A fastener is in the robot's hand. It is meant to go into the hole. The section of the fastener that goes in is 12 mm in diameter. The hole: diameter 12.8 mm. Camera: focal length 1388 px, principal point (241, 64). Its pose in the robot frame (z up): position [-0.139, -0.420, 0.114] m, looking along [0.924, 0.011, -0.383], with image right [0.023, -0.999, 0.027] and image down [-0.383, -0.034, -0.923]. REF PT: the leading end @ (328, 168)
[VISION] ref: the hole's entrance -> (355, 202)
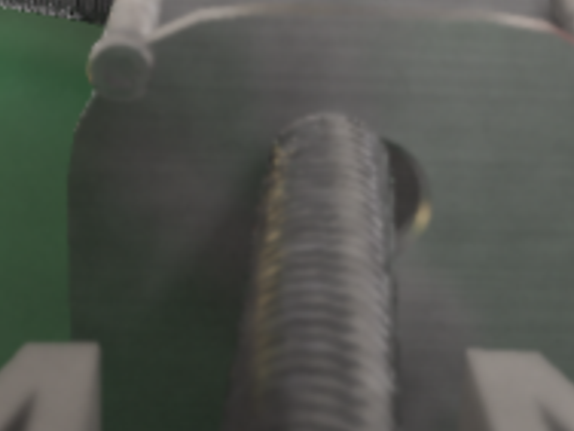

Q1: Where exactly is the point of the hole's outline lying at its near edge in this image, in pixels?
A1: (350, 143)

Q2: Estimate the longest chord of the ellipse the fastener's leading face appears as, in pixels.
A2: 122 px

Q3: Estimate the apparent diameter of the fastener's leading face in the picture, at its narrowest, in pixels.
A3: 111 px

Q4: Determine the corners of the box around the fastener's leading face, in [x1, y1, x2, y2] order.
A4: [267, 112, 389, 223]

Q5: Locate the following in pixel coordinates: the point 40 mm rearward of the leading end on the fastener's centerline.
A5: (312, 409)

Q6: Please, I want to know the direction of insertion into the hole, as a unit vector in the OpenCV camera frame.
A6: [0.02, -0.38, 0.92]

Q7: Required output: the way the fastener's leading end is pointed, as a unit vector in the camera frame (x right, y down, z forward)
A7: [0.09, -0.34, 0.94]

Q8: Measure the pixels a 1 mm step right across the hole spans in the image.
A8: 10.3

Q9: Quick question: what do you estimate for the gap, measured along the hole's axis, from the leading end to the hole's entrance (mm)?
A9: 2 mm

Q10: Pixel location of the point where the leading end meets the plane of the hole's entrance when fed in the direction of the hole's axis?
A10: (327, 159)

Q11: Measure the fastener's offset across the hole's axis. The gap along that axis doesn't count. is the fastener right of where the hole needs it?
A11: no

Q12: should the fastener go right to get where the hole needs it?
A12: yes

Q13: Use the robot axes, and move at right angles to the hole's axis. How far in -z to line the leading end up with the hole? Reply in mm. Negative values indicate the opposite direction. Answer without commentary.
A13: 4

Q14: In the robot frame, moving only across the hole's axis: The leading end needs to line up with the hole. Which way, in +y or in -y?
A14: -y

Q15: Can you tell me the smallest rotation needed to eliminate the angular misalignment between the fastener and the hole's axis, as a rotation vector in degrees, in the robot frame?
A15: [0, -3, 4]

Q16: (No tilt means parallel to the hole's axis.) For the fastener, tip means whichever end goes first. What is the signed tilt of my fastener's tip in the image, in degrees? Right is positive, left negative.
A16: 3°

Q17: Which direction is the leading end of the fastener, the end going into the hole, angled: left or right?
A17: right

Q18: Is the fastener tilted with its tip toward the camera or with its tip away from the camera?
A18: It's tilted 3° with its tip away from the camera.

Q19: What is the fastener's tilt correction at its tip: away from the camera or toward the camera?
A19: The tip needs 3° toward the camera.

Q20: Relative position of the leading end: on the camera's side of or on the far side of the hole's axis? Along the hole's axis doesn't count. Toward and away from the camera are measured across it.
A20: camera's side

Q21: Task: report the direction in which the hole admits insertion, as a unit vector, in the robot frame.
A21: [1.00, 0.00, 0.00]
